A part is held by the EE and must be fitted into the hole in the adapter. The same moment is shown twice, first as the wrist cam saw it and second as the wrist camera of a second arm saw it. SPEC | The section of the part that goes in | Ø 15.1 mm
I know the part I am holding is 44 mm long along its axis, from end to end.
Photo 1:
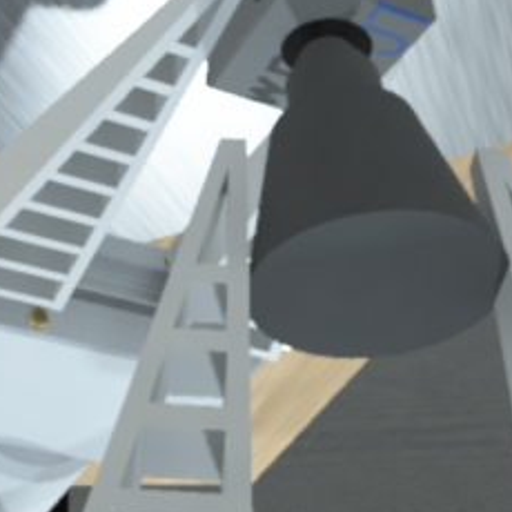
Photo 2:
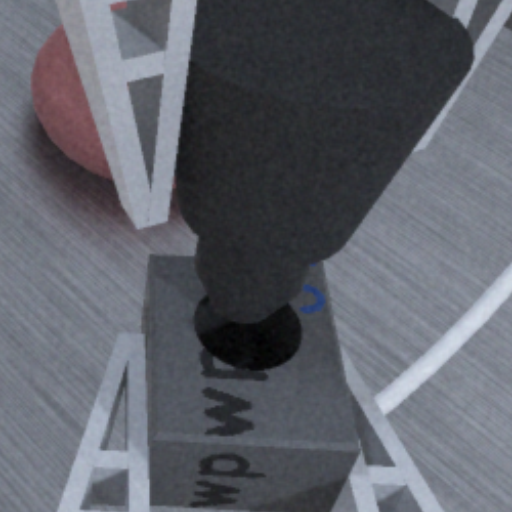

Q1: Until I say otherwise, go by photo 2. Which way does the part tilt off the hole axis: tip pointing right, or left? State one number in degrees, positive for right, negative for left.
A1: -0.2
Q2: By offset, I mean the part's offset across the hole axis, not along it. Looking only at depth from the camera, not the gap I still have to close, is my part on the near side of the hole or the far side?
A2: It's on the far side.
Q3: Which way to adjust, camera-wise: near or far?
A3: Near.
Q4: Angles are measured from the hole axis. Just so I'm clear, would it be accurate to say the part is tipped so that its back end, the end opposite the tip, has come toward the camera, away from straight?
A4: No
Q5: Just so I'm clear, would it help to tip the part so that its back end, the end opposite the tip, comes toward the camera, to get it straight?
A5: Yes
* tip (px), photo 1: [326, 55]
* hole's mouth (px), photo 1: [326, 49]
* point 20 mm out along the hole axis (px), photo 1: [335, 146]
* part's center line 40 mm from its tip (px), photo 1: [370, 264]
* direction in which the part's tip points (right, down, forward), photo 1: [-0.02, -0.67, 0.74]
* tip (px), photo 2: [240, 301]
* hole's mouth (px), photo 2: [247, 325]
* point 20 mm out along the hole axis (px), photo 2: [272, 230]
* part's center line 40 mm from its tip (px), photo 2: [302, 54]
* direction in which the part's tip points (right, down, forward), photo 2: [-0.03, 0.77, 0.64]
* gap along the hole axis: 3.3 mm
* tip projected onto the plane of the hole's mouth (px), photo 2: [237, 315]
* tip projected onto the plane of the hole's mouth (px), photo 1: [324, 41]
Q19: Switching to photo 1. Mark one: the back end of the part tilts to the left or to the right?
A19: right
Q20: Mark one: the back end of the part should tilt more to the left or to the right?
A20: left
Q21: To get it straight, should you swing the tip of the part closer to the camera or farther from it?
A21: closer
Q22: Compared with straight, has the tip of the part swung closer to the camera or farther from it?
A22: farther
